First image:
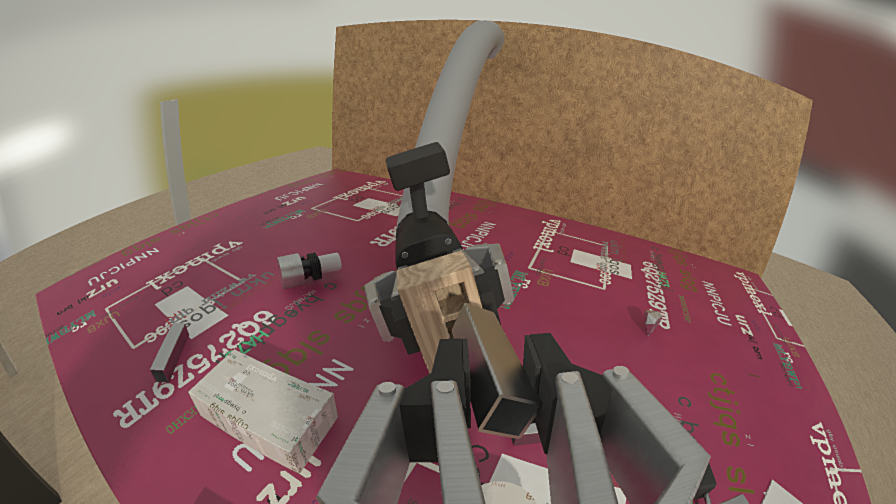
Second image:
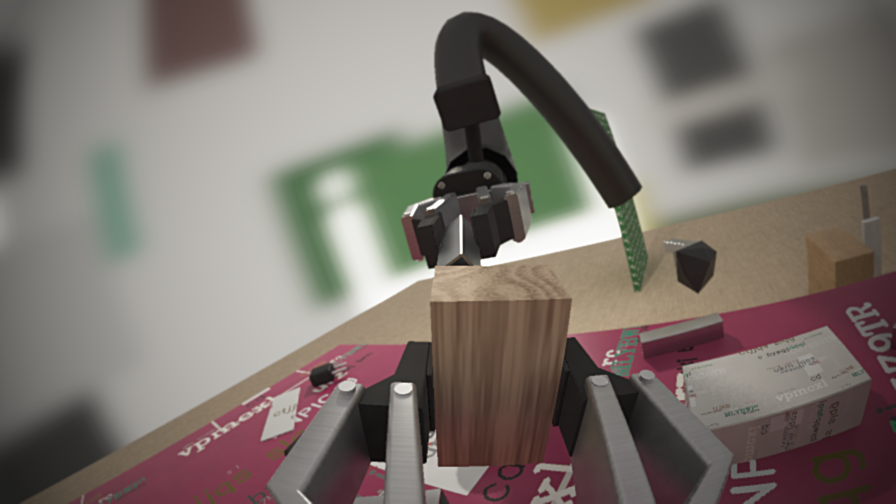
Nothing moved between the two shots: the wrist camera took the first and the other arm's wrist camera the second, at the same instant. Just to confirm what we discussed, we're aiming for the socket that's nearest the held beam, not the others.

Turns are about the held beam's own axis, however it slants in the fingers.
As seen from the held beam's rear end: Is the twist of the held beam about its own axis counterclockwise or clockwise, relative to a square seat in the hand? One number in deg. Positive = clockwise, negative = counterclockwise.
25.9
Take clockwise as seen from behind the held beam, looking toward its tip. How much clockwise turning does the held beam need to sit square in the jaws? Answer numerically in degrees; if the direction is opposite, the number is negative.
-25.9
